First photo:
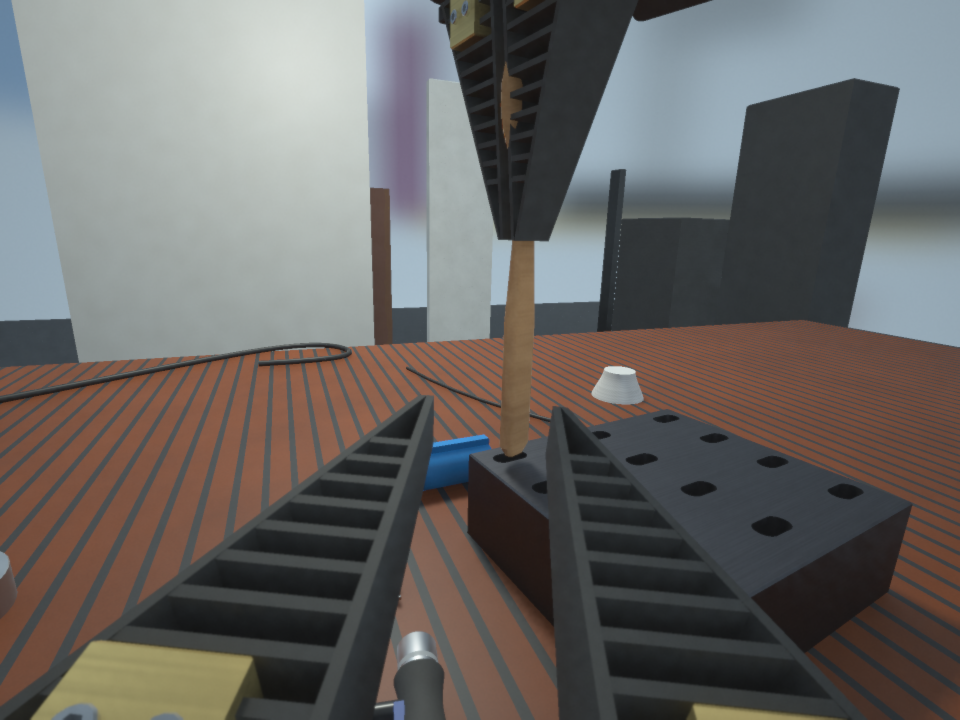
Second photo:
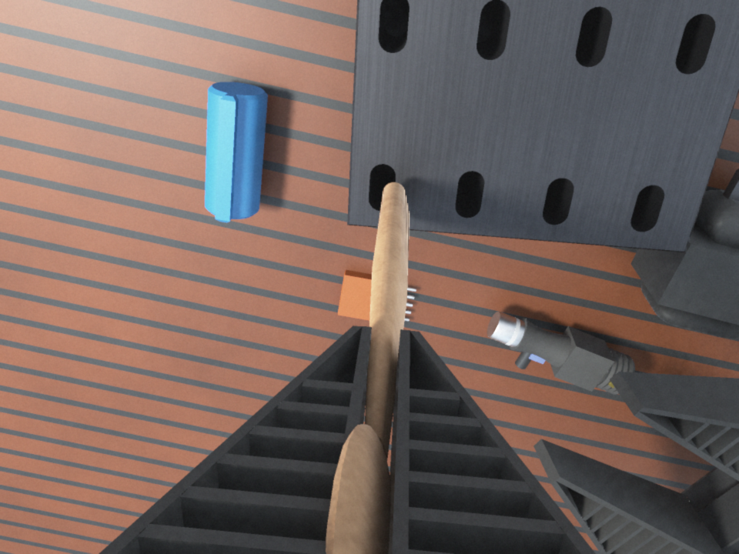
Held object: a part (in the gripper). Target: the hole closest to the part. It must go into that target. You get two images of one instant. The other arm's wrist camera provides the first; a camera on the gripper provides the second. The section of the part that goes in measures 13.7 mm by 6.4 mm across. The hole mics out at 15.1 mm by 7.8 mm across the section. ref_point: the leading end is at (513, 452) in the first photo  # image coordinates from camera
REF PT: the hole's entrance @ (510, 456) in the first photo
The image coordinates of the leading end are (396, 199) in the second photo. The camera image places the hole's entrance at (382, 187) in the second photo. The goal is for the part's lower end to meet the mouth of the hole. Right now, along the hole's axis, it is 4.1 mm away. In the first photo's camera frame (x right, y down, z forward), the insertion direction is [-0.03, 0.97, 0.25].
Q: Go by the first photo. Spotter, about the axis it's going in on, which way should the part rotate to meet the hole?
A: Clockwise

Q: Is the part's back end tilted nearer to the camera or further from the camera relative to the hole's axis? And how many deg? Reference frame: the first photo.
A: 0°

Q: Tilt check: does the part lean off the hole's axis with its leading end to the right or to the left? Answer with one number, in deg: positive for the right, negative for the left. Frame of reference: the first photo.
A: 0

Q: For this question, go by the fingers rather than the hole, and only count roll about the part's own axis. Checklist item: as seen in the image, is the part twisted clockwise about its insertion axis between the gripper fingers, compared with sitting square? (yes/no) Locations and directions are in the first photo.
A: No

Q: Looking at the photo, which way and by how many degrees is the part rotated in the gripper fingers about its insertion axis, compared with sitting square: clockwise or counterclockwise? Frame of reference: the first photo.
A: counterclockwise, 16°

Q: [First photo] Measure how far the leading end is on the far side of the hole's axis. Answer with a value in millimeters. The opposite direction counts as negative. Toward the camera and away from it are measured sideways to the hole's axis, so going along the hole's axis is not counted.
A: -4.9

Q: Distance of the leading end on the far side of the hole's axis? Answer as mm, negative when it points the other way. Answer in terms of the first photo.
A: -4.9

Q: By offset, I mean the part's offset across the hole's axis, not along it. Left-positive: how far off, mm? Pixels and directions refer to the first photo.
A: -1.3 mm

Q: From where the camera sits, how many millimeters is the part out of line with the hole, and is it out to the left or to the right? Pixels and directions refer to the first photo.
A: 1.3 mm, to the right
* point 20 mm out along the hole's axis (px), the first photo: (512, 410)
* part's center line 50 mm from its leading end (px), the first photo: (519, 327)
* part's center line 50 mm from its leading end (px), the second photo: (390, 278)
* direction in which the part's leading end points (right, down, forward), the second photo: [0.07, -0.47, 0.88]
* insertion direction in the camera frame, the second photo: [0.07, -0.47, 0.88]
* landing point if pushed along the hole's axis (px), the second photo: (397, 194)
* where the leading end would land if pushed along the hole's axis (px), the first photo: (513, 462)
